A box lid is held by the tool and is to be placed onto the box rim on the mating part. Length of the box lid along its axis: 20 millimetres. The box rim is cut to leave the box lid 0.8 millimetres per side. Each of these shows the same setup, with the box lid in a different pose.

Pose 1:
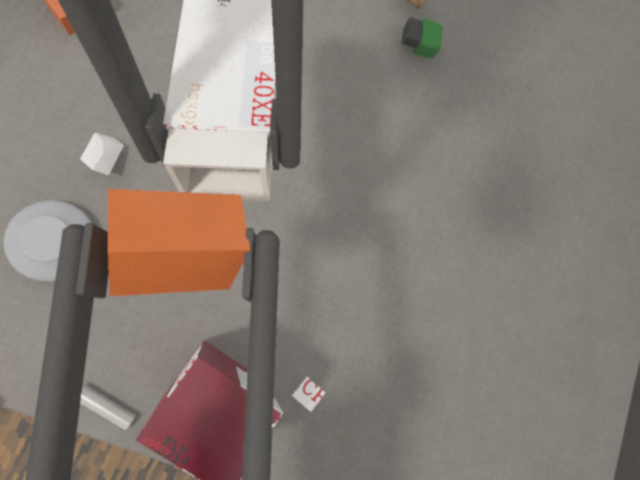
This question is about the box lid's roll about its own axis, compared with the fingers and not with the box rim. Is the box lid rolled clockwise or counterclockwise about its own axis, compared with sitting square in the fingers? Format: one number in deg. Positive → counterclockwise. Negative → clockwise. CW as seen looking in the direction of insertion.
-20
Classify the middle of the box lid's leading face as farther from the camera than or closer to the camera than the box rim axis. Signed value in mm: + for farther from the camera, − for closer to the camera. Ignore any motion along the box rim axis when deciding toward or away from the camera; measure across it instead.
-4.8
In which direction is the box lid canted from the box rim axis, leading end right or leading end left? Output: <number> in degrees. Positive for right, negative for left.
-11
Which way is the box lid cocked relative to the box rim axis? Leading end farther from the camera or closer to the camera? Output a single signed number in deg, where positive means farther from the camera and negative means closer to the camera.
10
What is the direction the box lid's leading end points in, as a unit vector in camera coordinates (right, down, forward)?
[-0.22, -0.88, 0.43]

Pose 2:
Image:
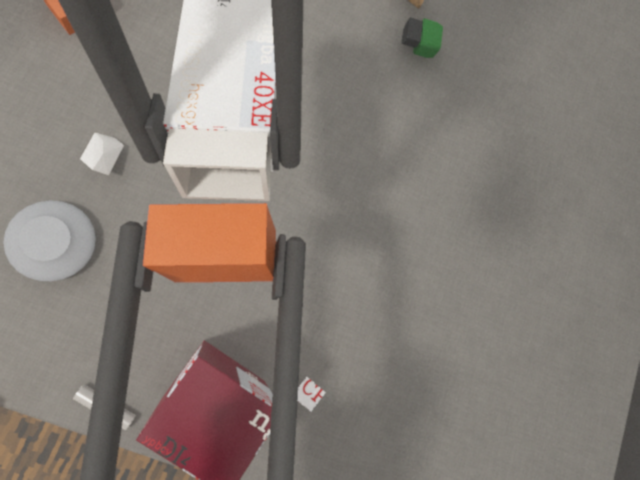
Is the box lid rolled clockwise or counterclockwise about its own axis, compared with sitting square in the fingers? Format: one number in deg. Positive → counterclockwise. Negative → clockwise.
12
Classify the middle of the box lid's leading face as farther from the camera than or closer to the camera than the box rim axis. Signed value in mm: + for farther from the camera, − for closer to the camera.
2.3
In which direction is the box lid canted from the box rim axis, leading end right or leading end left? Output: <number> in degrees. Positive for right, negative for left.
-3
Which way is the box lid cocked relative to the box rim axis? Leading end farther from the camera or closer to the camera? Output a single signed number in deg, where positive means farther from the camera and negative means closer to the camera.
-4
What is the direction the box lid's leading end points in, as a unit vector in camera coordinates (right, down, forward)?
[-0.01, -0.96, 0.27]

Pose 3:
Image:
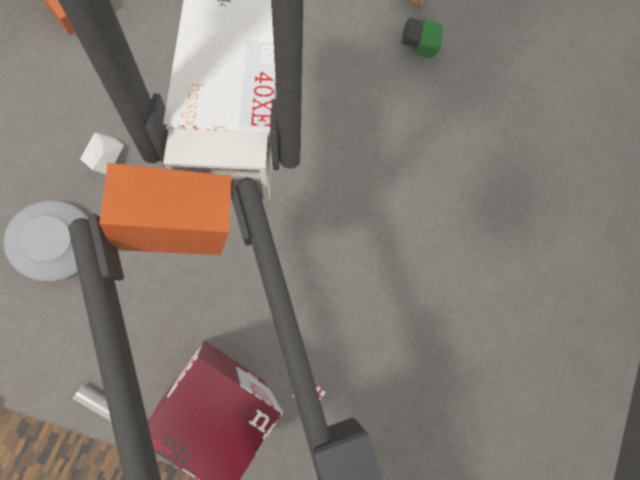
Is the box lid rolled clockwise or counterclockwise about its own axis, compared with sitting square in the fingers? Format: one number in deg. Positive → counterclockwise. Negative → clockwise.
-13
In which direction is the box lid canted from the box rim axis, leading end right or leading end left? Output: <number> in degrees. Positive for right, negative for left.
-4
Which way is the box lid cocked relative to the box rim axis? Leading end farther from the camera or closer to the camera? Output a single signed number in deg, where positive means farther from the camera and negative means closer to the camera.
-3
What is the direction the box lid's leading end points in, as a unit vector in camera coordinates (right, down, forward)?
[-0.03, -0.96, 0.28]

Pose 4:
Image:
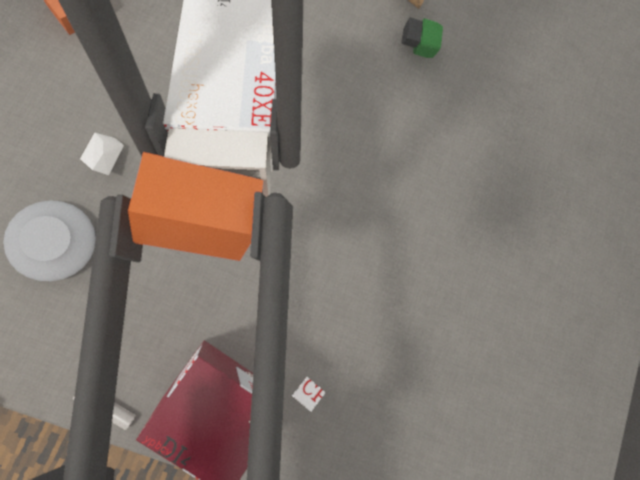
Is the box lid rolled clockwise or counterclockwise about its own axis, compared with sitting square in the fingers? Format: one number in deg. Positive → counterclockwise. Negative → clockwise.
-30
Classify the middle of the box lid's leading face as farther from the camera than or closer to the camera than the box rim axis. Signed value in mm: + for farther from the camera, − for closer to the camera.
-1.2
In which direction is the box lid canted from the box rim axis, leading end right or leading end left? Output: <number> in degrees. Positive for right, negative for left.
3
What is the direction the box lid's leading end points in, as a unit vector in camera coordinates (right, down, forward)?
[0.07, -0.93, 0.35]
